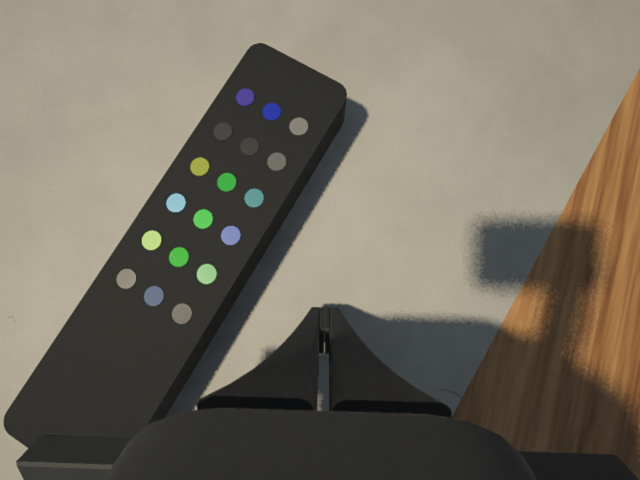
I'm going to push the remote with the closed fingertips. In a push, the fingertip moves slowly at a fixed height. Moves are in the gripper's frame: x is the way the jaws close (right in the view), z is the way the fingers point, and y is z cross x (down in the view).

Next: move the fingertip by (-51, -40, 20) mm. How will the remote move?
It slides, and turns counterclockwise by about 20° (seen from above).
